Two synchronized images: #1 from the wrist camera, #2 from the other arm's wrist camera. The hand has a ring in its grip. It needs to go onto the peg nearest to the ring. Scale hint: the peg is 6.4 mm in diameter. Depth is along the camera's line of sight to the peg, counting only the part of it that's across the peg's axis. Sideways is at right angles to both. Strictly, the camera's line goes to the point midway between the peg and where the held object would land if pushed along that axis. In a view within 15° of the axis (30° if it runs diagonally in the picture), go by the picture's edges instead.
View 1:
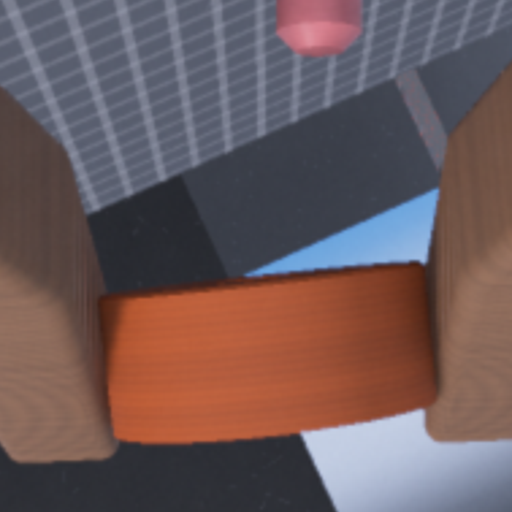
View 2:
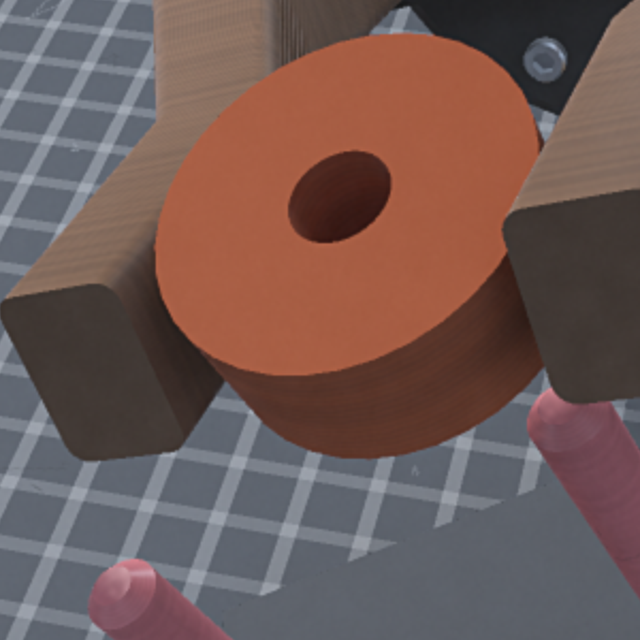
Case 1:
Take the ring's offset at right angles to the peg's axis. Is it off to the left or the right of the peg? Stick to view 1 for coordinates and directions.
left

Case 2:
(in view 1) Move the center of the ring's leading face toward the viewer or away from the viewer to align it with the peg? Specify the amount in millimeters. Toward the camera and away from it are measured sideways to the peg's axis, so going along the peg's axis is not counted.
1.5 mm toward

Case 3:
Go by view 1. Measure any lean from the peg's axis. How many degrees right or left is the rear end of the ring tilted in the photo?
5° right.

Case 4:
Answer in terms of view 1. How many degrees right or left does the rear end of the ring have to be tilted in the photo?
5° left.

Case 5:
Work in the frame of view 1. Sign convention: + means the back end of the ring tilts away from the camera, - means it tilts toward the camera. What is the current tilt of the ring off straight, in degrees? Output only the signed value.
+5

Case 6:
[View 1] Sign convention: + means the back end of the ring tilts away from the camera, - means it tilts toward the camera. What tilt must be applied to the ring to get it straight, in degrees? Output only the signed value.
-5
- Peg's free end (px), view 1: (319,51)
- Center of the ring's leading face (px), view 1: (260,277)
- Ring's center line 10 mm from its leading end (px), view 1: (274,407)
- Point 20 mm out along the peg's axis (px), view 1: (323,321)
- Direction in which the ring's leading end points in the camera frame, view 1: [-0.11, -0.98, -0.17]
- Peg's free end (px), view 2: (560,404)
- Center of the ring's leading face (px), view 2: (401,292)
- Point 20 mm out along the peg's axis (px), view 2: (448,227)
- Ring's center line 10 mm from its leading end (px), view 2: (343,202)
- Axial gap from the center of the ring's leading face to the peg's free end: 16.5 mm
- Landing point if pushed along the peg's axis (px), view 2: (497,430)
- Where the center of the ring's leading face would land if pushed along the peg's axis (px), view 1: (256,56)
